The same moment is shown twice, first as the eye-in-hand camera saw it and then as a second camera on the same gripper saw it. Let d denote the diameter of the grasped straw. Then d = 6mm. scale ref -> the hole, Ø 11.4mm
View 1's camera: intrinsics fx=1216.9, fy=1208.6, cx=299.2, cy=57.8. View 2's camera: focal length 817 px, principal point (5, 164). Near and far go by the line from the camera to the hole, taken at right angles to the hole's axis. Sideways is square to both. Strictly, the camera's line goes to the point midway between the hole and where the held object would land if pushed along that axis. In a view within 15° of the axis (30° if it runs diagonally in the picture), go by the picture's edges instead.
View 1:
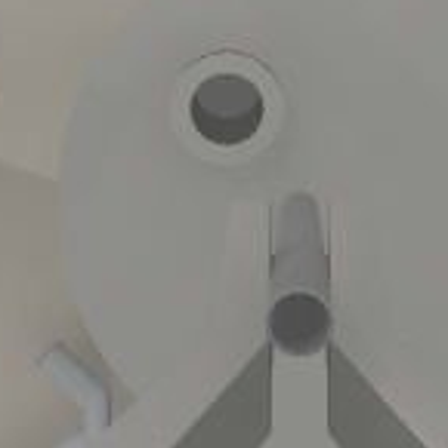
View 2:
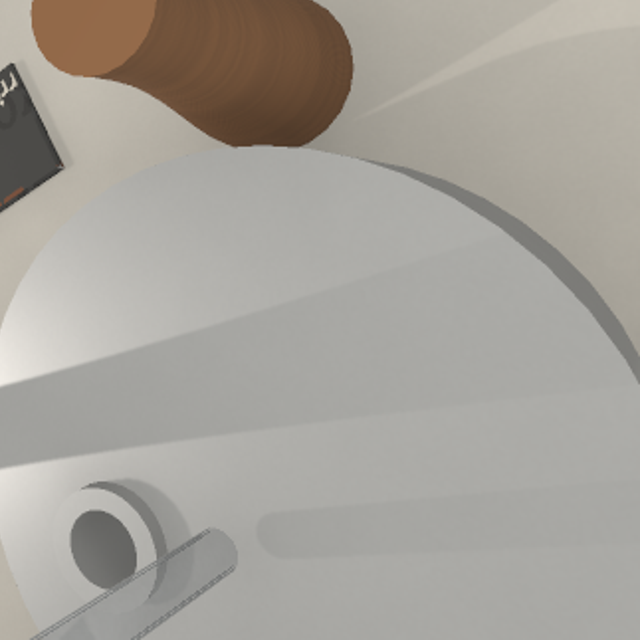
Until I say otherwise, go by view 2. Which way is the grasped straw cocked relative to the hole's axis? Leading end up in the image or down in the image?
down
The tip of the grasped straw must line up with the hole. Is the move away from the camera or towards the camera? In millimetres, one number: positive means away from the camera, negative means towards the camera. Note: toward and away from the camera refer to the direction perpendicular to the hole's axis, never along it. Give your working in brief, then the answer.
Leading end at (217, 551), hole at (102, 549)
Gap along the axis ≈ 1.9 mm
Pushed straight in, it lands at (222, 546)
Its miss has a component of 100.8 px towards the camera
Scale that way ≈ 5.88 px/mm
Offset = 100.8 / 5.88 = 17.1 mm
=> 17.1
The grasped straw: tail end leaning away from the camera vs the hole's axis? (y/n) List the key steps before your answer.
If it were straight, the grasped straw would be seen about 31° from end-on
It's seen about 36° from end-on
Its tail end leans 36 - 31 = 5° away from the camera, so its leading end points towards the camera
=> yes
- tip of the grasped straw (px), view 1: (299, 210)
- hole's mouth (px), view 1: (226, 109)
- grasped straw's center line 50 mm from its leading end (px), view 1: (299, 261)
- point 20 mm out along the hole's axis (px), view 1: (226, 128)
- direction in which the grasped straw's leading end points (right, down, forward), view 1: [0.00, 0.01, 1.00]
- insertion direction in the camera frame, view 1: [-0.06, -0.09, 0.99]
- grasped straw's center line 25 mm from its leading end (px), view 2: (108, 625)
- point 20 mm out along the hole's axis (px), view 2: (26, 602)
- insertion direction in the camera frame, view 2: [0.59, 0.04, 0.81]
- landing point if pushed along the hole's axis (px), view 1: (298, 207)
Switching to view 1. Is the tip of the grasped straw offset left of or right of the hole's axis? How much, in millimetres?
right, 11.2 mm
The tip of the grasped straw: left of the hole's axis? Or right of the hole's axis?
right
